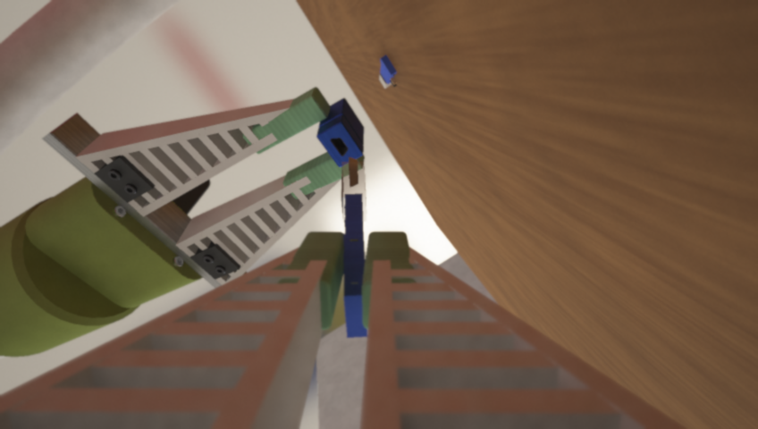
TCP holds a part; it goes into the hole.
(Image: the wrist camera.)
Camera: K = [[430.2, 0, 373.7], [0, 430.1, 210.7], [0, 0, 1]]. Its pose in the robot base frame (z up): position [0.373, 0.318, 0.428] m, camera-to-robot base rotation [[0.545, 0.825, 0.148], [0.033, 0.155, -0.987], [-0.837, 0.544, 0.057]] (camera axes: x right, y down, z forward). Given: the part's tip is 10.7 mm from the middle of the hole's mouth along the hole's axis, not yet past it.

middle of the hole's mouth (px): (340, 145)
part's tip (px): (353, 165)
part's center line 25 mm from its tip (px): (354, 207)
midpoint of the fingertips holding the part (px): (357, 248)
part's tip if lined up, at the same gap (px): (338, 160)
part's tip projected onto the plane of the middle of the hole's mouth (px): (354, 150)
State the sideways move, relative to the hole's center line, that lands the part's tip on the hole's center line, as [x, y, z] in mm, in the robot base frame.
[-4.2, 0.8, 3.3]
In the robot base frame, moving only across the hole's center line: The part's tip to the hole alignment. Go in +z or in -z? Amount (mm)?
+z, 3 mm
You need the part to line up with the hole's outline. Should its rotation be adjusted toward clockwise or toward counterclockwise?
It should be adjusted toward counterclockwise.
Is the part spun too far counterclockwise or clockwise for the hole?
Clockwise
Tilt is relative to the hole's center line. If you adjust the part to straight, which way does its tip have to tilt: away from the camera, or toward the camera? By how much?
Toward the camera, 1.7 degrees
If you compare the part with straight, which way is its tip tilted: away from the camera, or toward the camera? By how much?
Away from the camera, 1.7 degrees
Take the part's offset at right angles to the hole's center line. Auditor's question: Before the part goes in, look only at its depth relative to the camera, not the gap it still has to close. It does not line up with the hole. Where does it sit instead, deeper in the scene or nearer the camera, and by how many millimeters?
Deeper in the scene, 1 mm
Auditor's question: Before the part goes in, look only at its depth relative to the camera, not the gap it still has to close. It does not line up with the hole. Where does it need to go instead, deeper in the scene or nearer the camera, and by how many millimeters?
Nearer the camera, 1 mm
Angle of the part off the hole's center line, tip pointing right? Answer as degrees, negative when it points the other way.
-2.1
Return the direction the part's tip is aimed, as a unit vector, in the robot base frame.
[-0.38, -0.90, -0.22]
